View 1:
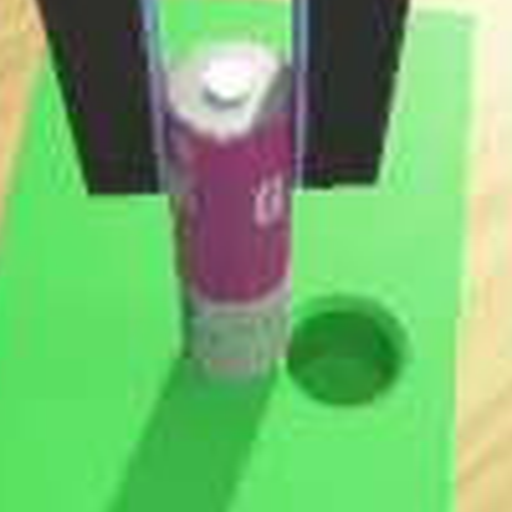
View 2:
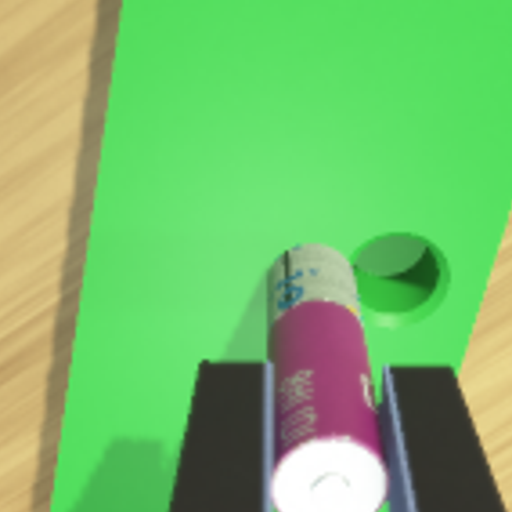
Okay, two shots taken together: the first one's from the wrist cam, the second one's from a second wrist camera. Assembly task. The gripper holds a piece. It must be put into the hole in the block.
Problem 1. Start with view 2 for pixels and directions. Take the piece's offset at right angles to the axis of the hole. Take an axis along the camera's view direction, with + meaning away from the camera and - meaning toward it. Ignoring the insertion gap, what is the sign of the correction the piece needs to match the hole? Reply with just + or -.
+
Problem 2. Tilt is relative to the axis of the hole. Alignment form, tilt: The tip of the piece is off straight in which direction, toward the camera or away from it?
The tip is off straight by 2° away from the camera.
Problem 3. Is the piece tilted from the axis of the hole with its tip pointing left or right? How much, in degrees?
0°
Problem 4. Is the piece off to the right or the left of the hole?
It's off to the left.
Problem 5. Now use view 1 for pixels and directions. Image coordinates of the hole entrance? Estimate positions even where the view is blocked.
[341, 351]
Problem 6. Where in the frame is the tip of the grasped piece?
[234, 335]
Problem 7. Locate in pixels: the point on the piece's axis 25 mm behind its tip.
[231, 224]
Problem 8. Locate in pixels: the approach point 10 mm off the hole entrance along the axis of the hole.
[346, 313]
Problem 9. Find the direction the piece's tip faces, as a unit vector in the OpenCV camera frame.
[0.02, 0.56, 0.83]
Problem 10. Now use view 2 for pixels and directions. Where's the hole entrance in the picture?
[395, 281]
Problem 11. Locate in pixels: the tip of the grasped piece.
[310, 282]
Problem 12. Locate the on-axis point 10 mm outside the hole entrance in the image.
[403, 313]
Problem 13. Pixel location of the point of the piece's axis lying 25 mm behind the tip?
[319, 368]
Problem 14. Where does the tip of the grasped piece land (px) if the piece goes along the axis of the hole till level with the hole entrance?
[309, 272]
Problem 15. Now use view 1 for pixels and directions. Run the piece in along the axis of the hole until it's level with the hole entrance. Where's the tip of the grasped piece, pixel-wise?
[234, 346]
